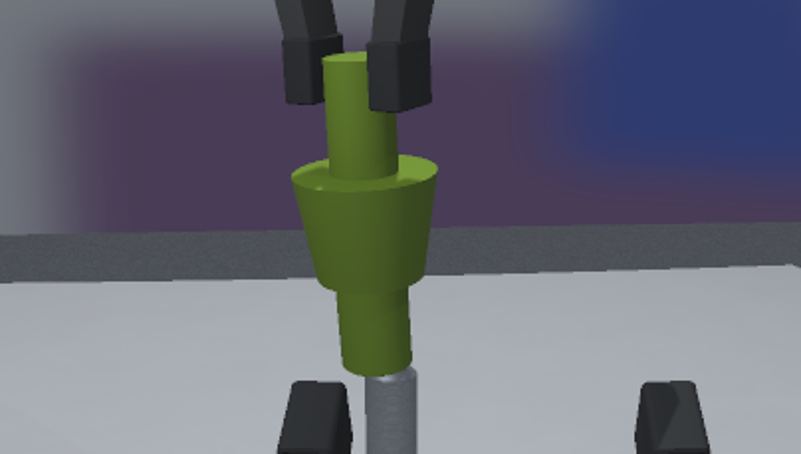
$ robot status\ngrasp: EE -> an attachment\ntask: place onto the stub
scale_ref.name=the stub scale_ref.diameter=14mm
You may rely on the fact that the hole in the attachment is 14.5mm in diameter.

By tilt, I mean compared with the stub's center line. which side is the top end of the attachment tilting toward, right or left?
left
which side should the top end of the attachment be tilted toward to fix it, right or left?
right
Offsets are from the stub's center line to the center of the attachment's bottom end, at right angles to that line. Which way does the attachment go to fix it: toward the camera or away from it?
Away from the camera, 4.8 mm.
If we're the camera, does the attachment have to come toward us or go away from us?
away from us
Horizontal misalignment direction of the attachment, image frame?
left
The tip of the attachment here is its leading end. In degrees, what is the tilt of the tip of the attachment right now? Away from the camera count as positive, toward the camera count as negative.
+8°
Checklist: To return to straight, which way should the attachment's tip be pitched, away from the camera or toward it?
The tip should be pitched 8° toward the camera.
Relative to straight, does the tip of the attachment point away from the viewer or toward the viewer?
away
